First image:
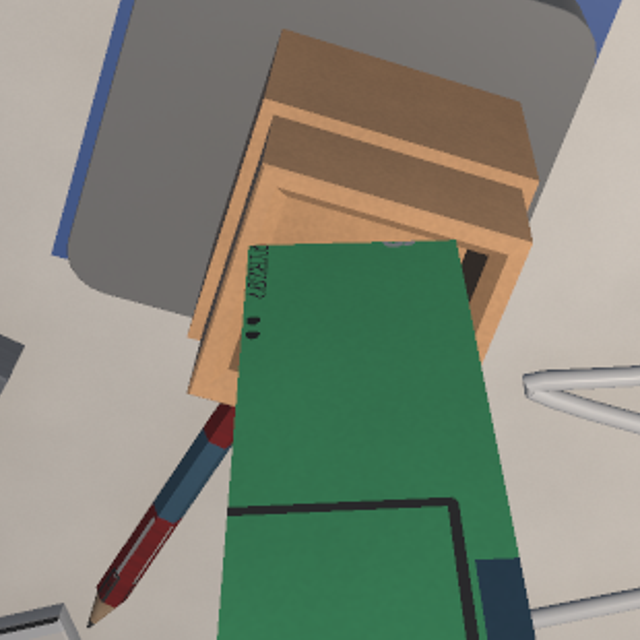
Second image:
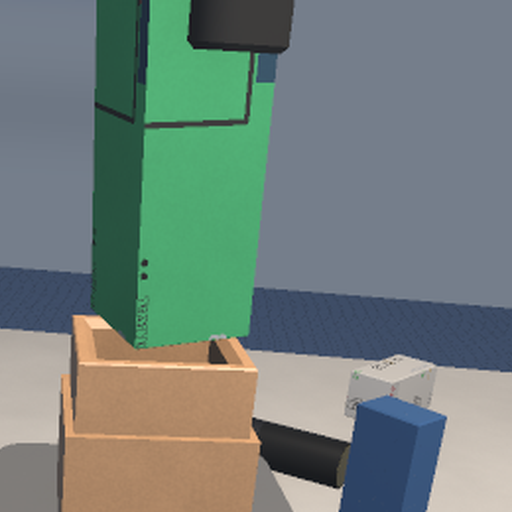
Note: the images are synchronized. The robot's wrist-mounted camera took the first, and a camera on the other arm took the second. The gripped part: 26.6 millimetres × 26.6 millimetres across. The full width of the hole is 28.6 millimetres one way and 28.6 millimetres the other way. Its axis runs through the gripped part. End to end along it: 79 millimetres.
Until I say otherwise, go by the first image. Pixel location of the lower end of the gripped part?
(352, 326)
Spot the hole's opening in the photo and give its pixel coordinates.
(355, 321)
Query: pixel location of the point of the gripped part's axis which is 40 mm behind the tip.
(365, 571)
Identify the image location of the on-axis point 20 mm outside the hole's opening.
(350, 416)
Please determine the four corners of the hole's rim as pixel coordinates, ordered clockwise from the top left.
(285, 203), (490, 263), (421, 430), (226, 377)
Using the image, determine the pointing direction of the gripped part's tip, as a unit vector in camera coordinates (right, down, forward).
[-0.09, -0.39, 0.91]
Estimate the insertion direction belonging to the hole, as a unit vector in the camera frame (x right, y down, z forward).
[-0.02, -0.34, 0.94]
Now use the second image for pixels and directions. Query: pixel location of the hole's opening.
(158, 340)
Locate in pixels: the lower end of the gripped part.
(167, 322)
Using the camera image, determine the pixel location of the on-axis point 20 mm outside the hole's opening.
(166, 250)
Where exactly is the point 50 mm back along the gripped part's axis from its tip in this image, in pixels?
(181, 82)
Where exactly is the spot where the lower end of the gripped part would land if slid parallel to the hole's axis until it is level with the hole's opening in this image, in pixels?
(165, 339)
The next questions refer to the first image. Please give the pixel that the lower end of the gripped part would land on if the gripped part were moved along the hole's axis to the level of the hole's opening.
(353, 309)
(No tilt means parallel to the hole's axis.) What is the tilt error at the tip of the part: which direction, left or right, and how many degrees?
Left, 4°
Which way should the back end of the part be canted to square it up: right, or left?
It should be canted left.
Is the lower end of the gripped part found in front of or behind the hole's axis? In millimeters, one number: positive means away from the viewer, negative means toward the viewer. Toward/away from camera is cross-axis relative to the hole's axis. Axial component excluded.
-1.8
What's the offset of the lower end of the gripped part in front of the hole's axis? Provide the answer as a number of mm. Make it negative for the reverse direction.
1.8
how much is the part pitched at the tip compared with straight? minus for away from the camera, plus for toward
+3°
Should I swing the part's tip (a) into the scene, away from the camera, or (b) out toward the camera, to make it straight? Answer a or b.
a
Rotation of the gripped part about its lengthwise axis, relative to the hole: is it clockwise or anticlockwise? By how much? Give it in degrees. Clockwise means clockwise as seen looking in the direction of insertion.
Anticlockwise, 18°
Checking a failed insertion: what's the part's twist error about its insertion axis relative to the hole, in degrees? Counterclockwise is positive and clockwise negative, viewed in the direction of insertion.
18°
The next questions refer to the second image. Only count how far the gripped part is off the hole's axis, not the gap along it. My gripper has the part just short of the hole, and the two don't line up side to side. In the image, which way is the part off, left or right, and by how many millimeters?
Right, 1.5 mm
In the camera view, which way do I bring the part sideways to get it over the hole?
To the left
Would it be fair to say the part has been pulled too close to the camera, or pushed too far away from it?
pushed
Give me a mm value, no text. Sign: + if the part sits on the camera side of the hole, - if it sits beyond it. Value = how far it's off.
-1.1
